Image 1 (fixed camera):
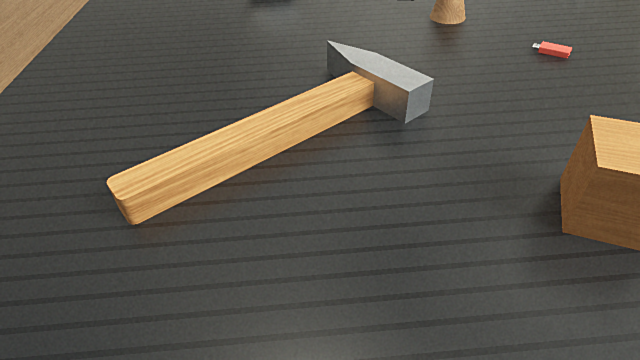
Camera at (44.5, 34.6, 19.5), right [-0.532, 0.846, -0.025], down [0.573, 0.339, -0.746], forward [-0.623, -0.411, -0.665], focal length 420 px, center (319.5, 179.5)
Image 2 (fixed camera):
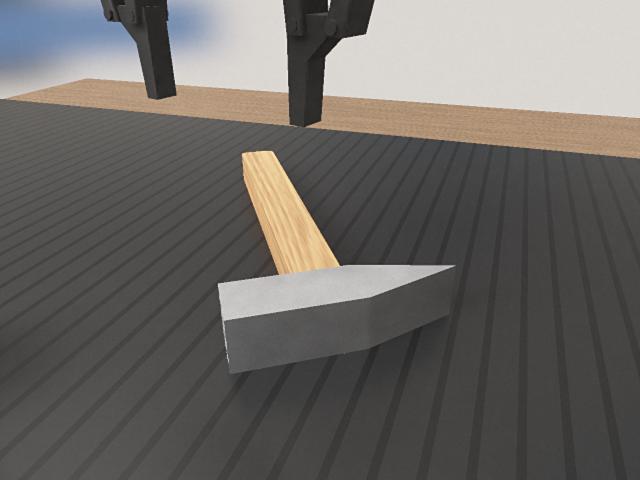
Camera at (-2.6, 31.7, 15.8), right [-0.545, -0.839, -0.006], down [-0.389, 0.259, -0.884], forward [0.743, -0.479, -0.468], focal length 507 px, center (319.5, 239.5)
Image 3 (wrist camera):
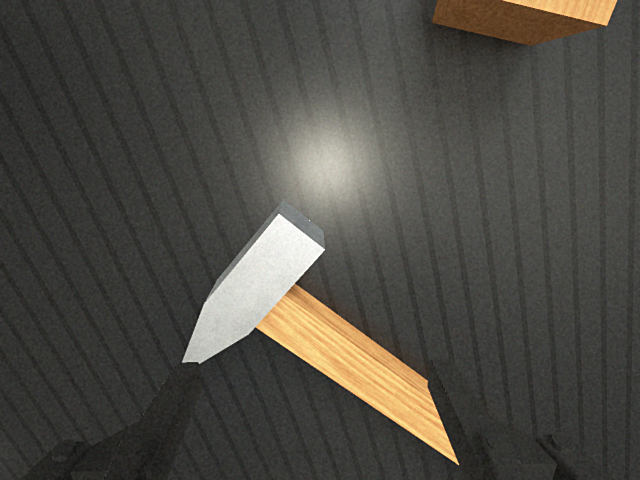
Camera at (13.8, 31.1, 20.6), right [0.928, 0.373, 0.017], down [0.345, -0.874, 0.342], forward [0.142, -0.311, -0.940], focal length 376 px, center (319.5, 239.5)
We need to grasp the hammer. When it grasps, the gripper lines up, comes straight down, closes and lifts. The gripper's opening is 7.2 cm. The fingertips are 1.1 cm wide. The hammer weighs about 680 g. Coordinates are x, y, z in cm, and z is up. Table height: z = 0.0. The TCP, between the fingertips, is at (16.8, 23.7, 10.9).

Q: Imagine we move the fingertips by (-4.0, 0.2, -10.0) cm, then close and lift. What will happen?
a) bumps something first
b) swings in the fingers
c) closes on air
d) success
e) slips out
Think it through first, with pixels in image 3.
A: Open fingertips: (182, 228) and (314, 227)
Their height above the table: 1.0 cm
Way in: a finger hits the hammer at (314, 249).
Answer: a

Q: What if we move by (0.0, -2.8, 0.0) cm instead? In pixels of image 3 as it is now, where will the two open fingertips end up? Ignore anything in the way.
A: (177, 440) and (390, 437)

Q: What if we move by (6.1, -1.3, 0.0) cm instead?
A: (361, 457) and (566, 453)

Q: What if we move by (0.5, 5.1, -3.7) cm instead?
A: (280, 206) and (476, 205)

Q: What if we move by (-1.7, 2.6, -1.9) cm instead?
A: (187, 263) and (402, 261)

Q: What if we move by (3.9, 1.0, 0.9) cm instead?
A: (329, 412) and (569, 408)

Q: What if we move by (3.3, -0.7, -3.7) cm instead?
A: (296, 351) and (464, 349)

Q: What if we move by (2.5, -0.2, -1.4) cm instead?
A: (277, 374) and (475, 372)
